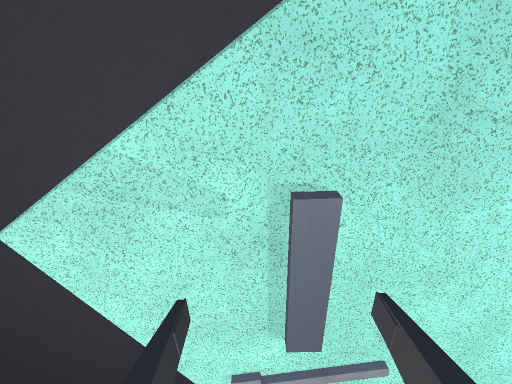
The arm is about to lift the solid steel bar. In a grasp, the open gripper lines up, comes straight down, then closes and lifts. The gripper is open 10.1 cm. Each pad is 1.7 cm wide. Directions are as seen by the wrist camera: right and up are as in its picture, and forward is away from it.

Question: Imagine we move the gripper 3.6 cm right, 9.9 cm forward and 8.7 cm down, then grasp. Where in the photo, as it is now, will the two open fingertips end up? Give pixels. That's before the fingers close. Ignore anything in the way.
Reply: (255, 346) and (359, 343)

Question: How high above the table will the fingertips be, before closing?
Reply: 0.8 cm

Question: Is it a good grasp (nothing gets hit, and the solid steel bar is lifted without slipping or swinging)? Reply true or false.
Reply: false
